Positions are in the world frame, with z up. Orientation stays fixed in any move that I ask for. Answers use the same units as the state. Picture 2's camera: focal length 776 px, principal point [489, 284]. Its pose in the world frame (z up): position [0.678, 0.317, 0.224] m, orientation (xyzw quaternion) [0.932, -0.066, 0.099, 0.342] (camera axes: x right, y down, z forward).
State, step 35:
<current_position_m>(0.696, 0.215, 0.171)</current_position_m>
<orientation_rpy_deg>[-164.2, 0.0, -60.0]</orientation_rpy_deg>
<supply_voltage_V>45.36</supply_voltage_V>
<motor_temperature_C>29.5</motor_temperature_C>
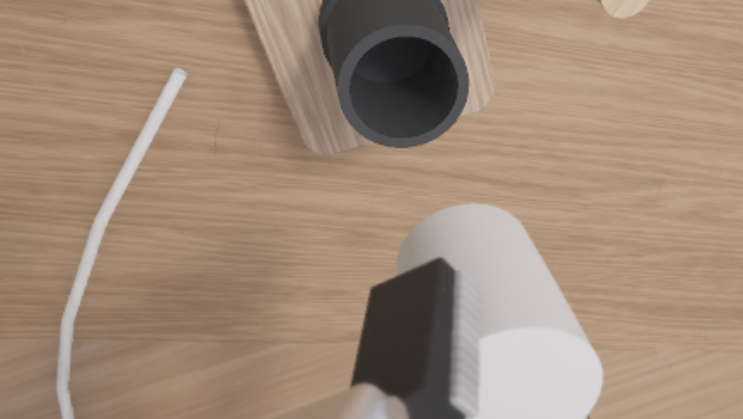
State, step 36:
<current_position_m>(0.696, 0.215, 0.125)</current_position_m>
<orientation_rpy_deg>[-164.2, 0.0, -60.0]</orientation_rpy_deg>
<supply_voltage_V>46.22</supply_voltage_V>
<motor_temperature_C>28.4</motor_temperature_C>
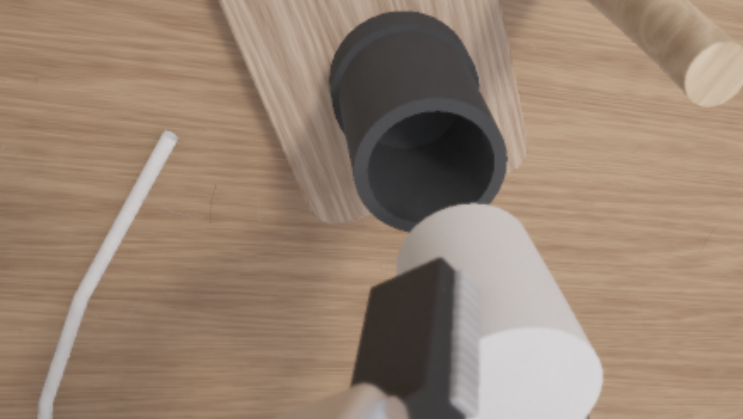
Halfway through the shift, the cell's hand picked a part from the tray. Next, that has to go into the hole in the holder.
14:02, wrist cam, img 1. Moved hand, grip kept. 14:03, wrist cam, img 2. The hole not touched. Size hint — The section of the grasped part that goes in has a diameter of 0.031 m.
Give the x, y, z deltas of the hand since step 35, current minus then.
(0.000, 0.000, -0.046)

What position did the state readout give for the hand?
(0.696, 0.215, 0.125)

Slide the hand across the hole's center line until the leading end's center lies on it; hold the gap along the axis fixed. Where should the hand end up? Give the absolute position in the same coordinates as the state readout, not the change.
(0.696, 0.215, 0.125)
